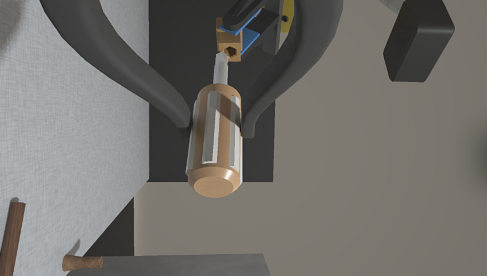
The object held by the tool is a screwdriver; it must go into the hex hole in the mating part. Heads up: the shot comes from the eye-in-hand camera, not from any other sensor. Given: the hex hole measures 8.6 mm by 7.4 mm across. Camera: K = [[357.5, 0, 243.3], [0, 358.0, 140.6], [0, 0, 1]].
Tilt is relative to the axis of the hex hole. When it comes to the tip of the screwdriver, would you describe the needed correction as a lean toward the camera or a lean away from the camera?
Toward

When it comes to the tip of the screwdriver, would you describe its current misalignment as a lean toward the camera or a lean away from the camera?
Away

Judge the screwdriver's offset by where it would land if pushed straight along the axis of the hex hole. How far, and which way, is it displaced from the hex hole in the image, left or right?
5 mm left

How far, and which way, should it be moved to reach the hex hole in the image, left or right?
5 mm right

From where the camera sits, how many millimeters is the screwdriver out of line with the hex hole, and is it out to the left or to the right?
5 mm, to the left

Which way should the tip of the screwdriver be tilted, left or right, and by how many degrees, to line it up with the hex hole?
Left, 3 degrees
